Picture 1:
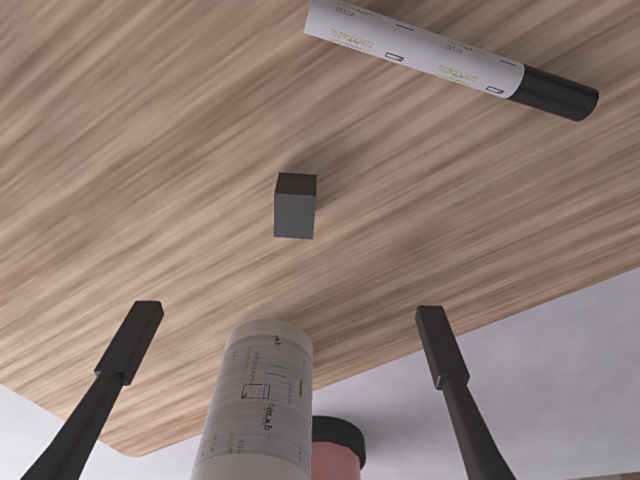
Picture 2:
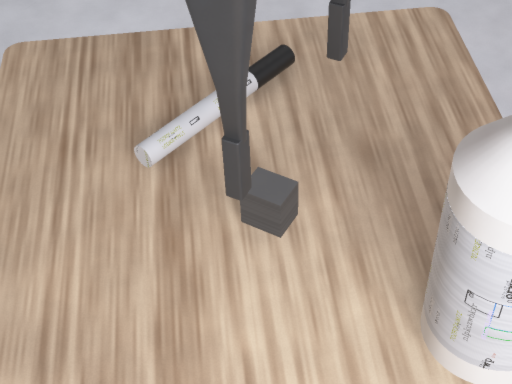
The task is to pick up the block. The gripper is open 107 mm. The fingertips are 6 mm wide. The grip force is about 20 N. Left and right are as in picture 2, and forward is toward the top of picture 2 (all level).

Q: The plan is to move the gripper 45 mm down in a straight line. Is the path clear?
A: Yes.
